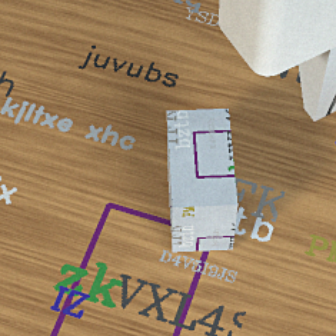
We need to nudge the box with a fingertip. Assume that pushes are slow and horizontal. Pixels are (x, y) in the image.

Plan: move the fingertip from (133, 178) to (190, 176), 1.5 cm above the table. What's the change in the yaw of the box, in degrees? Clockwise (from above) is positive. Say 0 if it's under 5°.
36
